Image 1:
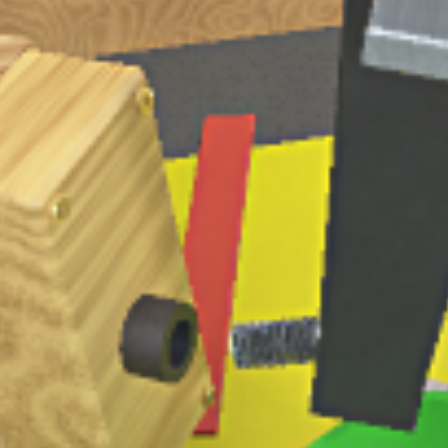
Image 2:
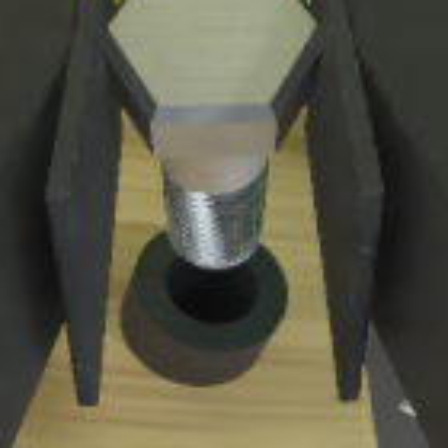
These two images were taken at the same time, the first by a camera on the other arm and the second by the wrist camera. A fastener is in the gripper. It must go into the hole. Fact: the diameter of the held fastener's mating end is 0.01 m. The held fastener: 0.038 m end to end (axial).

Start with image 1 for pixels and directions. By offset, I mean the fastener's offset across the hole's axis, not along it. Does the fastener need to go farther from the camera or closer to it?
Closer to the camera, by 2 mm.

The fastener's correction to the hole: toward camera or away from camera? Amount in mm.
Toward camera, 2 mm.

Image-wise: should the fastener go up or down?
Down

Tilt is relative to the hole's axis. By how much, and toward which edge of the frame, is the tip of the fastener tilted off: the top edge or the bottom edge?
17° toward the bottom edge
